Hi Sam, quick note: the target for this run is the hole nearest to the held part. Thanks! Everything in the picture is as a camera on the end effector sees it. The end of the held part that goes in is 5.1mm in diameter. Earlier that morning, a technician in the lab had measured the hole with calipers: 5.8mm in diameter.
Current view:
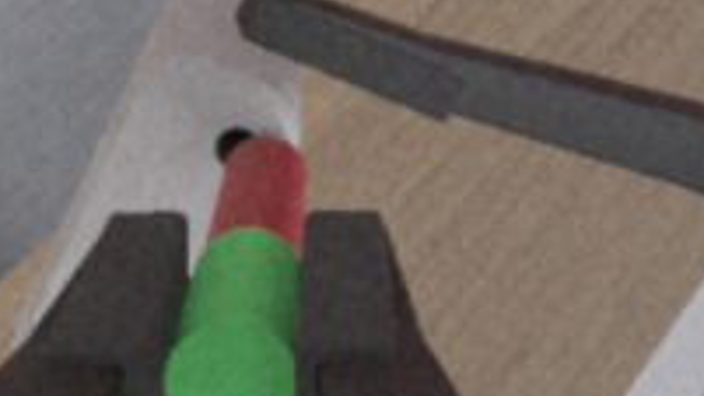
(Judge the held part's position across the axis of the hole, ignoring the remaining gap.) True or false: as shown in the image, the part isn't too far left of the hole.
True
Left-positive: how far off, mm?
-4.2 mm
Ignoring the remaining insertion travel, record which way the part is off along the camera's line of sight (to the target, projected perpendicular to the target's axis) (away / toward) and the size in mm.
Toward, 0.9 mm
